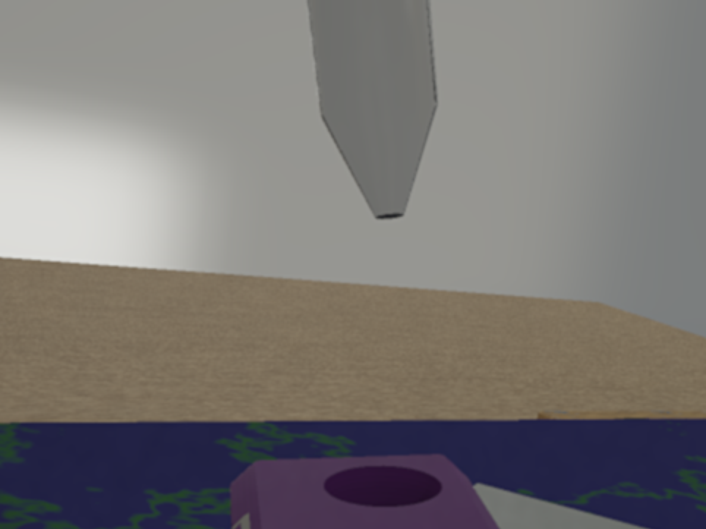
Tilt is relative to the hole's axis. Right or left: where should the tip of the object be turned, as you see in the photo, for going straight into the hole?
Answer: left

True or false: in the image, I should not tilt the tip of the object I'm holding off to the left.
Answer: False

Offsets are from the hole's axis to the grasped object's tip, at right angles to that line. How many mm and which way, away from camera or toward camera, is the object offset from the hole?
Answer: 2 mm away from the camera.

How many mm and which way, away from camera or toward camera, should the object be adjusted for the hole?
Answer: 2 mm toward the camera.

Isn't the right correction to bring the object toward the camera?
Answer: Yes

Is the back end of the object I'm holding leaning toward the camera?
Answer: Yes.
